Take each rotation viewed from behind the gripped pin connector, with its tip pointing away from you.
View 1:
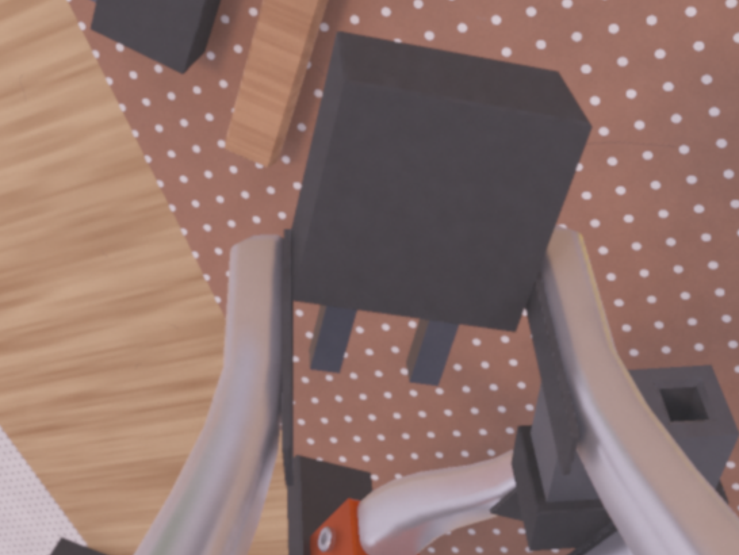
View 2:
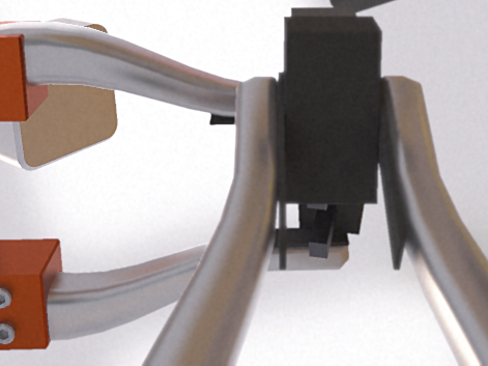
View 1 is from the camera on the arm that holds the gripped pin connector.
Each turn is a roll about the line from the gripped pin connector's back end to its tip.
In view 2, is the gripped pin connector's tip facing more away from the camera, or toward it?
Toward

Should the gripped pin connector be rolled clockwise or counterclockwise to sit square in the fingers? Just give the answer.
Clockwise

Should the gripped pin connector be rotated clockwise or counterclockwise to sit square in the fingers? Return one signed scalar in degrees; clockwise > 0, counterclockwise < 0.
2
